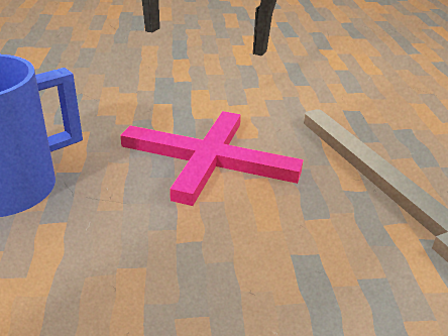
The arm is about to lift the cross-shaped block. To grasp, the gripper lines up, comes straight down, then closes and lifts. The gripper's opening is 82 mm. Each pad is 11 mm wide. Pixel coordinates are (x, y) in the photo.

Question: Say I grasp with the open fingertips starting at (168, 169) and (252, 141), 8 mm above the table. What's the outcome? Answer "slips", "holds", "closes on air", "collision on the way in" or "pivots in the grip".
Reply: holds
